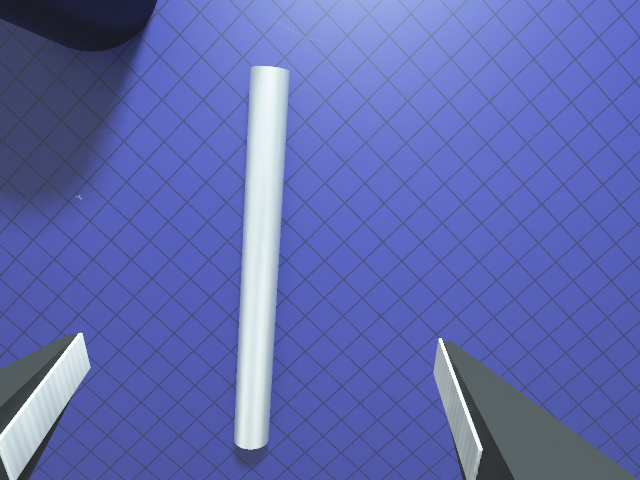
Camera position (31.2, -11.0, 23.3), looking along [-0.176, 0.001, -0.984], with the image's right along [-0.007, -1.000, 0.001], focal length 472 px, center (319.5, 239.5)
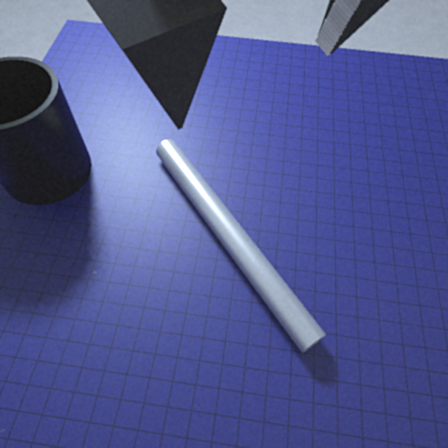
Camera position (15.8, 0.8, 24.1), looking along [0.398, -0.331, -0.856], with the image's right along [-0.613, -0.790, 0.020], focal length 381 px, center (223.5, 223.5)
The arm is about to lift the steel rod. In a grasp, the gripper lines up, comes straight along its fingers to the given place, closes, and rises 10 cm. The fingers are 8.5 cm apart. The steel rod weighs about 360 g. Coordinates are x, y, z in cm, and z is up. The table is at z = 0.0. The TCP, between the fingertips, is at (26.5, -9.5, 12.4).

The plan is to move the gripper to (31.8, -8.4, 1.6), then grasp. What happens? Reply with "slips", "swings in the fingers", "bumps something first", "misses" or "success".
slips

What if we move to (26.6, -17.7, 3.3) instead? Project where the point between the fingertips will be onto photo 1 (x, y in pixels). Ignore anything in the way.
(475, 261)

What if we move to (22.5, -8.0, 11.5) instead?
(213, 475)

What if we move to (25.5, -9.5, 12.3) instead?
(263, 387)

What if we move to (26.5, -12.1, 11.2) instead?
(360, 333)

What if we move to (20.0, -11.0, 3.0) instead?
(321, 400)

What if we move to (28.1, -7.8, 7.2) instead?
(227, 247)

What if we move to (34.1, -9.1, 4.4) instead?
(270, 77)

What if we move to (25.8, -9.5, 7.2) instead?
(279, 310)
